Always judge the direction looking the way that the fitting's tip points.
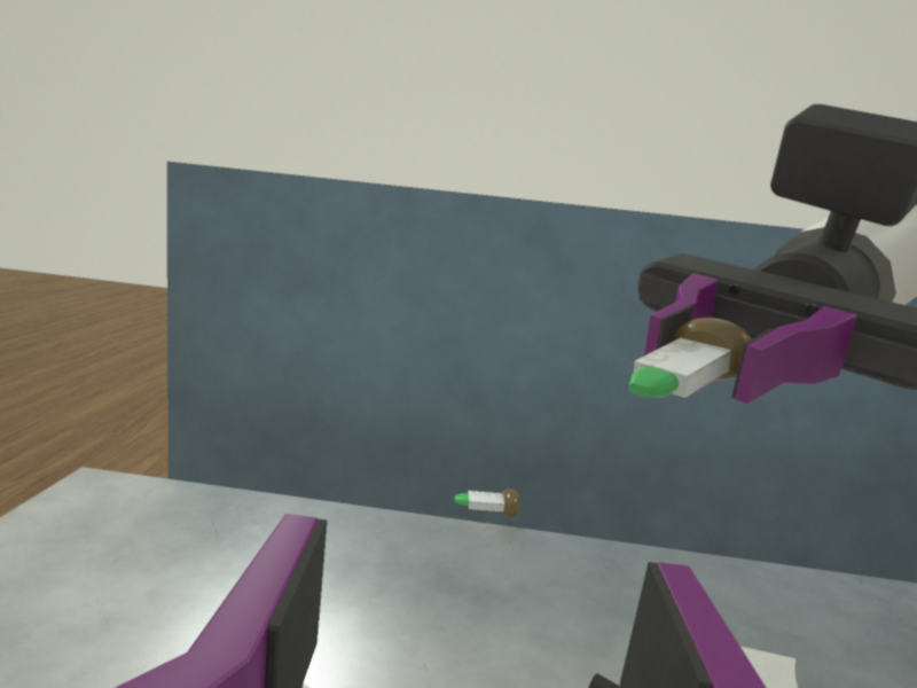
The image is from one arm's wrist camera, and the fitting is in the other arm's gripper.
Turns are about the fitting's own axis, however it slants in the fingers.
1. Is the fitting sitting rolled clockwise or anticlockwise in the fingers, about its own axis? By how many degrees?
clockwise, 5°
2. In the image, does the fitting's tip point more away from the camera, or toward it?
toward
